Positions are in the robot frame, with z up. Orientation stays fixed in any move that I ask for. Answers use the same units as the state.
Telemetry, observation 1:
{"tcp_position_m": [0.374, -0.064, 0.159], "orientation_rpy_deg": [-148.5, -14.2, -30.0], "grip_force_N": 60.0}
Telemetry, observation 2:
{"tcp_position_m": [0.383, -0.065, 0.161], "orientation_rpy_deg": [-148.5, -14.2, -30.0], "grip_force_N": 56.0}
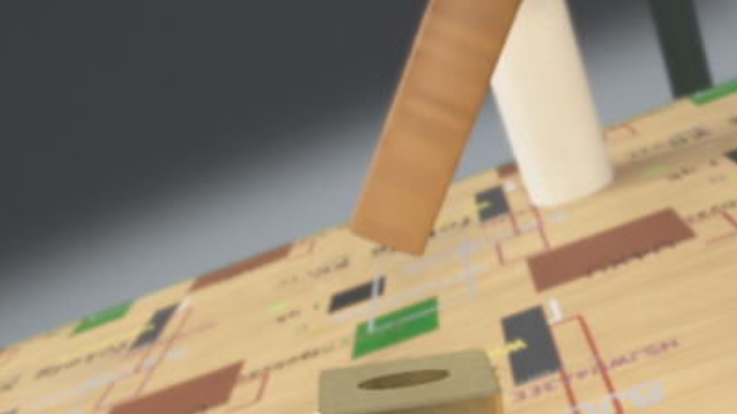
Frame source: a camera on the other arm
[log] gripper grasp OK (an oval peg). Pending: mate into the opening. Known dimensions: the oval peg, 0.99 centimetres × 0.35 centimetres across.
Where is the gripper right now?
[0.383, -0.065, 0.161]
